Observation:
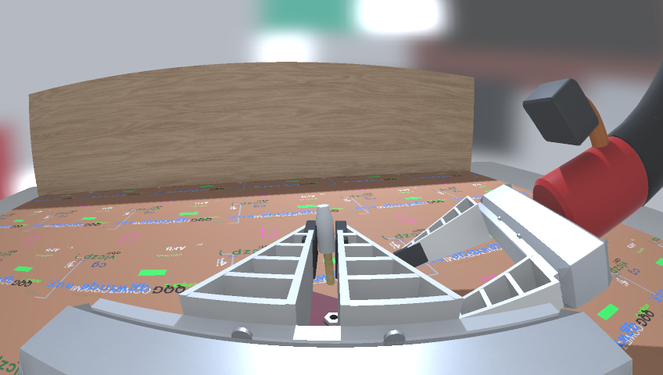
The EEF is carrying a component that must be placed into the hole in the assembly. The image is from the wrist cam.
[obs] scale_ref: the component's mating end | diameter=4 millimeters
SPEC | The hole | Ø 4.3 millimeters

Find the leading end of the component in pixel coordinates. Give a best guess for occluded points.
(330, 283)
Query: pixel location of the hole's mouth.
(333, 317)
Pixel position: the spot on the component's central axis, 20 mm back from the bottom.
(327, 246)
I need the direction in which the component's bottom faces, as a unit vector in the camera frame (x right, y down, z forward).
[0.09, 0.98, 0.19]
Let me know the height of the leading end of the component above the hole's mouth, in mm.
20
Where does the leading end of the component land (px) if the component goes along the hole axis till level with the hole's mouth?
(331, 316)
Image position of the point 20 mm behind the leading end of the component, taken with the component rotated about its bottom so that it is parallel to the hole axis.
(330, 247)
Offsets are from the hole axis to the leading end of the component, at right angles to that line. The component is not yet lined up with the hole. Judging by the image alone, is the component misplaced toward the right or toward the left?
Toward the left
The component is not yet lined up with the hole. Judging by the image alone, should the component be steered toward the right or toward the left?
Toward the right
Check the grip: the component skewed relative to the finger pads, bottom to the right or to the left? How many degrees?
5° right
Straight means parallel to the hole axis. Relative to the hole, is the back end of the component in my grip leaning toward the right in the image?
No
